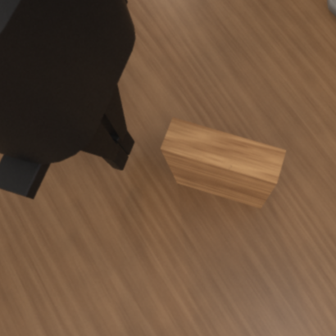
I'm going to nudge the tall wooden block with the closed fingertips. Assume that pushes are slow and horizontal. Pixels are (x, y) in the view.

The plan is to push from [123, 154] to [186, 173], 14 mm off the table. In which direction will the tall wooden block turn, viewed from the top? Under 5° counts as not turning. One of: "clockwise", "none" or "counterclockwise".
none
